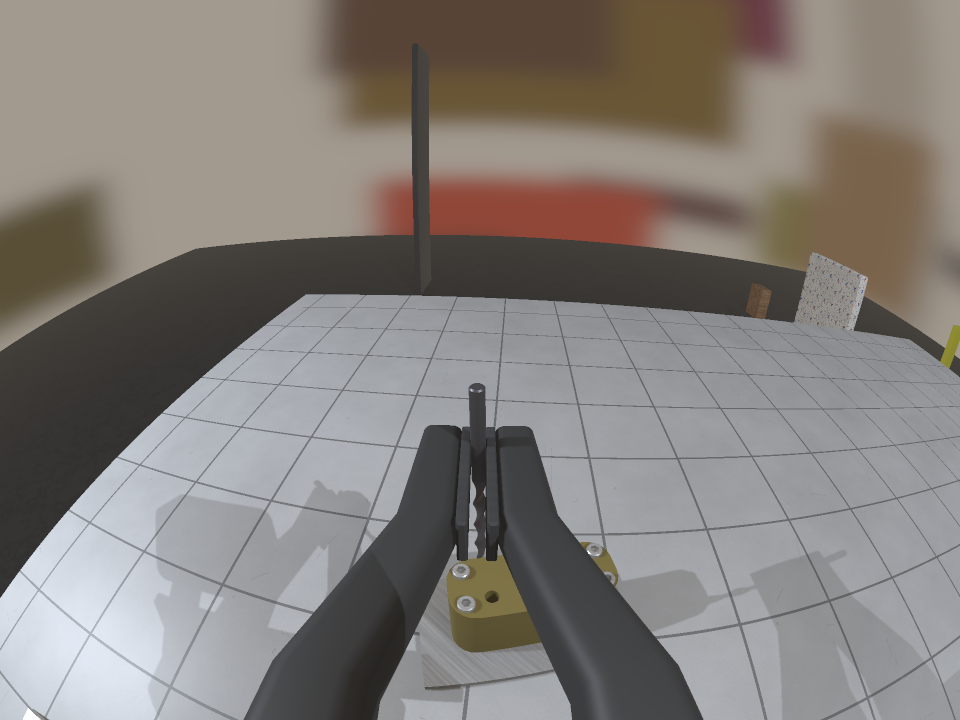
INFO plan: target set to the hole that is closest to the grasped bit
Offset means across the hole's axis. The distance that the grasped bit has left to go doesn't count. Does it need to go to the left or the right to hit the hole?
right
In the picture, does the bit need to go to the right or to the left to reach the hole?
It needs to go to the right.
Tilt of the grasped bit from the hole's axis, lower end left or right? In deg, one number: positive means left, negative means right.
-1
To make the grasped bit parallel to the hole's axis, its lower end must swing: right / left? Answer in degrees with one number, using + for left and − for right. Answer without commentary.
1
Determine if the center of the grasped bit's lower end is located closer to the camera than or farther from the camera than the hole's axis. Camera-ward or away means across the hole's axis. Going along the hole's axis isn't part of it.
Farther
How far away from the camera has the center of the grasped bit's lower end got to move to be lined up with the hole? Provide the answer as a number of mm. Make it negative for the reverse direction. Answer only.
-2
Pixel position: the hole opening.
(492, 596)
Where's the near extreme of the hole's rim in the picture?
(491, 602)
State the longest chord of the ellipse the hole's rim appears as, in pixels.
15
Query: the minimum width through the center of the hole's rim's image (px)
12
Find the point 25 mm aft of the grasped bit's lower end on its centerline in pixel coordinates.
(479, 499)
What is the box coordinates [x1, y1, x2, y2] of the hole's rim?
[484, 590, 499, 602]
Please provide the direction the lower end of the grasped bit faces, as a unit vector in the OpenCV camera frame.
[0.01, 0.88, 0.47]
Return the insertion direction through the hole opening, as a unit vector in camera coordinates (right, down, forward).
[-0.01, 0.89, 0.47]
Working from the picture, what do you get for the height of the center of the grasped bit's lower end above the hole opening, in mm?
22
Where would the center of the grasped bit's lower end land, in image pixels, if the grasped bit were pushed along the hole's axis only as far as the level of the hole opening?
(479, 590)
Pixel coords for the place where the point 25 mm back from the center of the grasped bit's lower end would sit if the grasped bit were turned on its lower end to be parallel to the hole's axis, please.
(481, 498)
